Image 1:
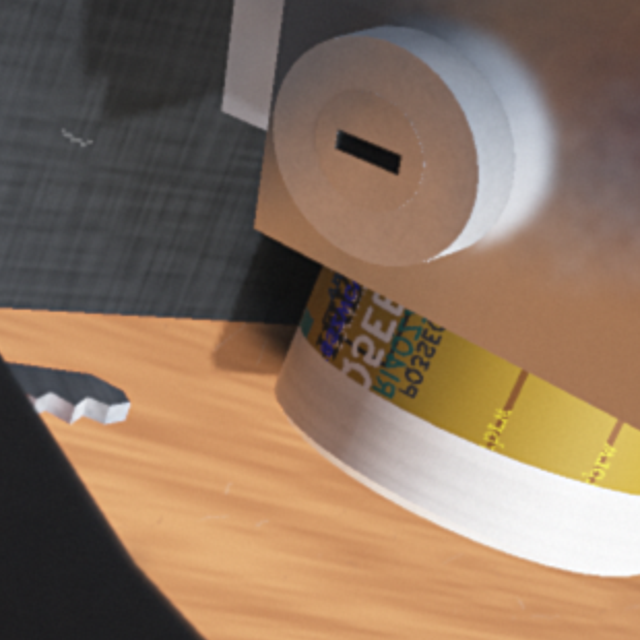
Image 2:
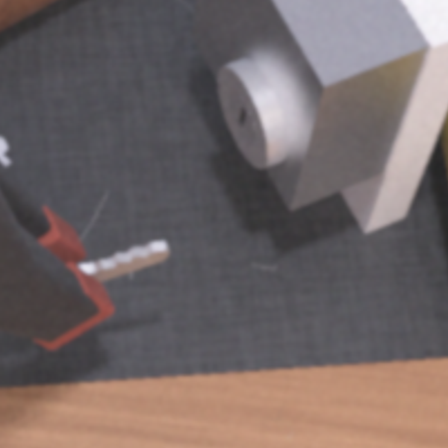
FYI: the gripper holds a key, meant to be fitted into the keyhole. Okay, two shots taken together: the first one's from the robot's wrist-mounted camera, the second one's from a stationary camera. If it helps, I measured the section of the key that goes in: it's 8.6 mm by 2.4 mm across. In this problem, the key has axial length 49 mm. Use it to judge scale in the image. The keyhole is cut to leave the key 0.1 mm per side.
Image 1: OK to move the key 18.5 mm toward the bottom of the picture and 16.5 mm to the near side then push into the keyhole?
Not yet. That move goes the wrong way. Tilt the key's back end 26° toward the bottom of the picture and 10° to the near side, pivoting on its leading end. Shift the key 18.5 mm toward the top of the picture and 16.5 mm to the near side. Then guide it straight in.
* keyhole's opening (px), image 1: (367, 151)
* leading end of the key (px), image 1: (124, 405)
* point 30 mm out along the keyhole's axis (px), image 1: (167, 212)
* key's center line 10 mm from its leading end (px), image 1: (41, 393)
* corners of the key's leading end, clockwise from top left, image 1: (123, 390), (130, 402), (124, 419), (117, 407)
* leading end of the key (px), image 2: (167, 247)
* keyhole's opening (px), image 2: (242, 117)
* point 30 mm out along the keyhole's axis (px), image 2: (135, 159)
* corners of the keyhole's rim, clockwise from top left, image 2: (241, 104), (246, 113), (243, 130), (238, 122)
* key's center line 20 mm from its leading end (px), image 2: (92, 272)
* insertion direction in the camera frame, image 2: [0.90, -0.35, 0.24]
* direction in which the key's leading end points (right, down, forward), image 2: [0.92, -0.32, -0.23]
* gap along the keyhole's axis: 33.0 mm
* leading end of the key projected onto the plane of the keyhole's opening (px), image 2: (287, 198)
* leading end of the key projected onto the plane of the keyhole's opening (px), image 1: (333, 329)
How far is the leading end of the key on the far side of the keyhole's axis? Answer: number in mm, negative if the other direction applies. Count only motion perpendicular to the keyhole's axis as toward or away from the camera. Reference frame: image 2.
-9.4
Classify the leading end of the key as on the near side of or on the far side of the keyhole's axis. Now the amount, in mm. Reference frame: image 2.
near side, 9.4 mm
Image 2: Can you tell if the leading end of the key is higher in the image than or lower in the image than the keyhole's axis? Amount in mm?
lower, 23.0 mm
